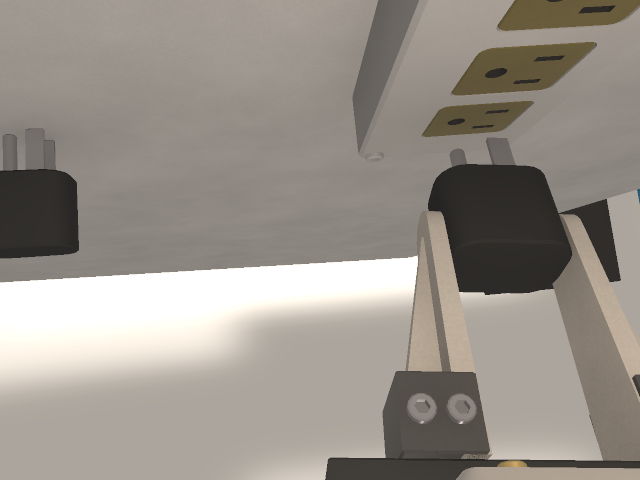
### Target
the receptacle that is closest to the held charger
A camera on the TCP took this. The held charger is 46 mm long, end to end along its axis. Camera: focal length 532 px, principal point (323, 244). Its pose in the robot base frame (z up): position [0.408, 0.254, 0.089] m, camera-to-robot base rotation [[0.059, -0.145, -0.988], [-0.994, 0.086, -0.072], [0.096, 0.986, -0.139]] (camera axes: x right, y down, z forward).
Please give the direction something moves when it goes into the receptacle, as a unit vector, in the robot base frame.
[0.00, 0.00, -1.00]

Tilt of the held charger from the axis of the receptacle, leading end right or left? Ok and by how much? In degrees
left, 4°

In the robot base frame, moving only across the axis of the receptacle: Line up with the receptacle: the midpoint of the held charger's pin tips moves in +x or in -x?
+x

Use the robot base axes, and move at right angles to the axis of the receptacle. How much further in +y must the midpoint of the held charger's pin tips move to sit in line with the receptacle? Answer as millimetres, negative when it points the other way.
0.0

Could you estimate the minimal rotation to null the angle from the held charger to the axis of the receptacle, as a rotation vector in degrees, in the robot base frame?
[7, -30, 0]

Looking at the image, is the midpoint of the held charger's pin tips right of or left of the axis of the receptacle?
left

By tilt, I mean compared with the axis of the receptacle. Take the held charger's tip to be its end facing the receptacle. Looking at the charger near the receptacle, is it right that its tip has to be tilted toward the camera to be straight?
Yes

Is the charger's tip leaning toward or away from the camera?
It's leaning away from the camera.

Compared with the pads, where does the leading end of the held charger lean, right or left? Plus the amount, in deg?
0°

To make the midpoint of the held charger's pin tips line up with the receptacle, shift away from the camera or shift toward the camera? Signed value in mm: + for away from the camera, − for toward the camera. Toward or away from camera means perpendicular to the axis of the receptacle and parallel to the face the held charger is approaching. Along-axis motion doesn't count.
-3.2

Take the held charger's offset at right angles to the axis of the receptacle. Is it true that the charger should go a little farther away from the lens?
No
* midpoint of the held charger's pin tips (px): (474, 153)
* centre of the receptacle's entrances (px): (474, 120)
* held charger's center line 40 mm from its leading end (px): (499, 251)
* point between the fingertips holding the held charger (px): (491, 220)
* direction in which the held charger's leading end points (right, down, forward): [0.00, -0.79, 0.62]
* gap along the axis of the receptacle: 9.8 mm
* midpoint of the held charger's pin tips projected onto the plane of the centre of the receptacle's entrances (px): (470, 124)
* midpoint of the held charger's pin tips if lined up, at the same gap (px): (478, 150)
